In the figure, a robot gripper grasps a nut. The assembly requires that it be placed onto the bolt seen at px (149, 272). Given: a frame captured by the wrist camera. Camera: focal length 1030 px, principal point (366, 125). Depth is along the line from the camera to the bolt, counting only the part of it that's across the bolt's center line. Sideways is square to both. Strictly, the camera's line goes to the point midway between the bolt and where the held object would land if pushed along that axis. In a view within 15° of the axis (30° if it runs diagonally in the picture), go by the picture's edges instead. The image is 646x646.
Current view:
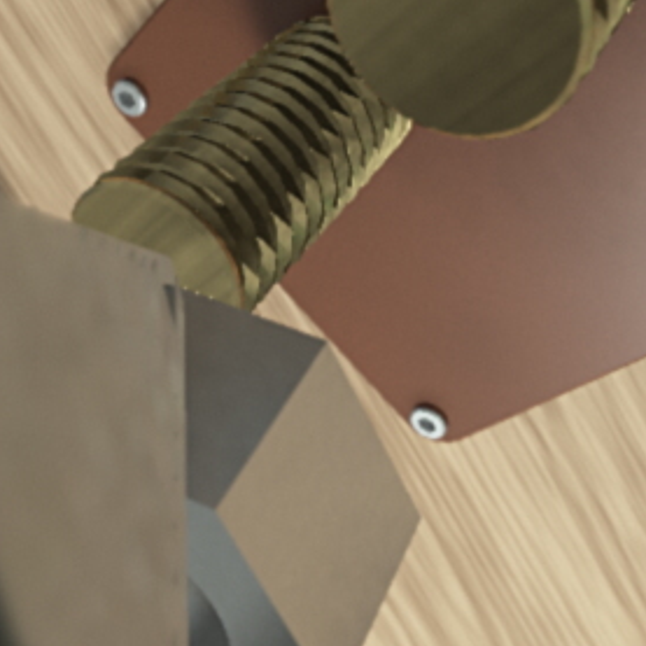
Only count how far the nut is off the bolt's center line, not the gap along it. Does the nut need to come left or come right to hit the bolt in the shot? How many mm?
Left, 15.1 mm

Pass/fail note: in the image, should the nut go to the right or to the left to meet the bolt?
To the left

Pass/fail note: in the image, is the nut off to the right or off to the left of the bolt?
Off to the right

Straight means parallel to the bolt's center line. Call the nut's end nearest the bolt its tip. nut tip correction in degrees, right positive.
2.4

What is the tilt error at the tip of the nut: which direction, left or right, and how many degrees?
Left, 2.4°

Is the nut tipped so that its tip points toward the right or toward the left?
Its tip points toward the left.
